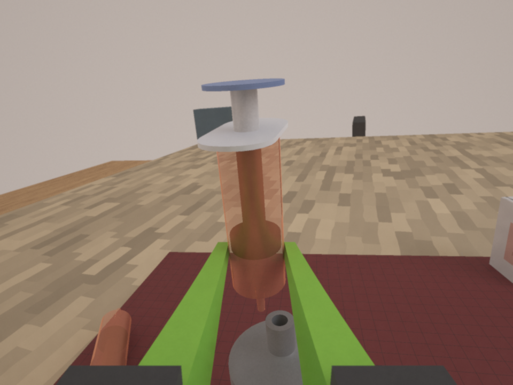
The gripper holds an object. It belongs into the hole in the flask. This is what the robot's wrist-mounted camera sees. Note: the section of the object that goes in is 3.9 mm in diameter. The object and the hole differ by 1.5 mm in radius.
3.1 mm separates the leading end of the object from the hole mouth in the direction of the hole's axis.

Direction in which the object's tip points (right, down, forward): [0.07, 0.92, 0.39]
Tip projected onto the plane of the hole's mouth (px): (261, 315)
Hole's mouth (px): (279, 320)

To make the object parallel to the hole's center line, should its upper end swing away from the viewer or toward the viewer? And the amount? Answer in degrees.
Away, 5°
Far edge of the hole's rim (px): (279, 314)

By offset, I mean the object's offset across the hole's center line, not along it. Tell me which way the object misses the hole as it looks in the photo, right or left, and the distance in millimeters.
Left, 7.5 millimeters
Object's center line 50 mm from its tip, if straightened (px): (251, 200)
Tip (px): (261, 309)

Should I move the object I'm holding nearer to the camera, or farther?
I should move it nearer.

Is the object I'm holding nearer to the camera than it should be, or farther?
It's farther than it should be.
